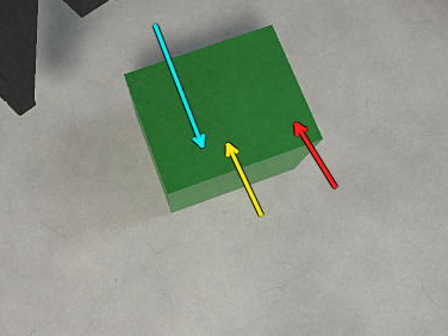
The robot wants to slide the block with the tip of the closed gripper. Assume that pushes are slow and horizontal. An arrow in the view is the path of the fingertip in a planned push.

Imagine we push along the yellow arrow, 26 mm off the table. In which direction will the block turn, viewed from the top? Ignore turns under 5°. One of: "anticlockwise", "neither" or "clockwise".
neither

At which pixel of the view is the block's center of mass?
[217, 126]

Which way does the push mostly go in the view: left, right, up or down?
up
